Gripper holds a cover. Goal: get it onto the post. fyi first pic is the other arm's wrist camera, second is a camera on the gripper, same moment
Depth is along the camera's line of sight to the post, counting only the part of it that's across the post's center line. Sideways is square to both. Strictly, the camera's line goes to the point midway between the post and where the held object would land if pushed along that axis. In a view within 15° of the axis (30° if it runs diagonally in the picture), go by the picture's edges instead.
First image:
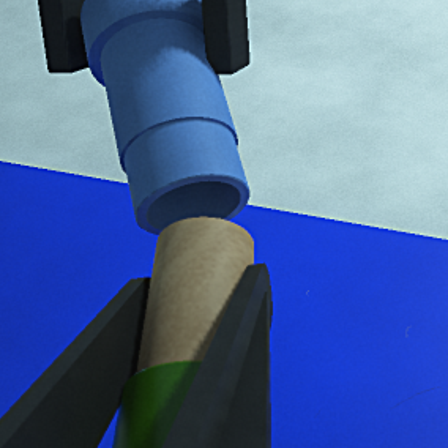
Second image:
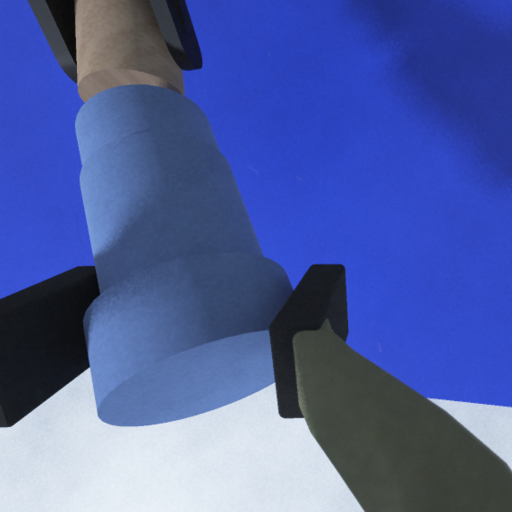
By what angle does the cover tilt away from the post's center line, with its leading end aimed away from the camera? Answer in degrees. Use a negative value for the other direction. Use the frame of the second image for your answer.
+17
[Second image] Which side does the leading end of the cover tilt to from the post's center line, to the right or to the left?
left
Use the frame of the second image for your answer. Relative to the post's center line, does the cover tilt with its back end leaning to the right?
yes
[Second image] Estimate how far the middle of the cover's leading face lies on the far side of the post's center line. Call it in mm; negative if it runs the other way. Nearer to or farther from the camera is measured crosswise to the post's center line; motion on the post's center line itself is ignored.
-2.6
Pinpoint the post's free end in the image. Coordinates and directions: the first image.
(206, 246)
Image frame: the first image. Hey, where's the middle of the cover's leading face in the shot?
(194, 207)
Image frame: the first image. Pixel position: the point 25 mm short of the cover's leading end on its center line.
(173, 121)
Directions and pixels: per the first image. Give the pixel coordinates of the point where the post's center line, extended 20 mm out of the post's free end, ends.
(212, 176)
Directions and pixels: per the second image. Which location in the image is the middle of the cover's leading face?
(148, 132)
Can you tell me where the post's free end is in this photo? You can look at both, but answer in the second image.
(135, 99)
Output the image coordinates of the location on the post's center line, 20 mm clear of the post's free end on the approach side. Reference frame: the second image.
(140, 175)
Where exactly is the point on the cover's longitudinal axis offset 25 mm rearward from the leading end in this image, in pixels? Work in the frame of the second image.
(172, 216)
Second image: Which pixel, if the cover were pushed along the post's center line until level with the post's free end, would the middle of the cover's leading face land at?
(145, 93)
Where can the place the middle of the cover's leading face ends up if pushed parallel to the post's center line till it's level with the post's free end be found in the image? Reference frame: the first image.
(190, 244)
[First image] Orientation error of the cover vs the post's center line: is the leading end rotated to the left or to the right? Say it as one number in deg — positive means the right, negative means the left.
+17
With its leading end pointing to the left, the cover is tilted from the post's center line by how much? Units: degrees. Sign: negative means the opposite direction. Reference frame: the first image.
-17
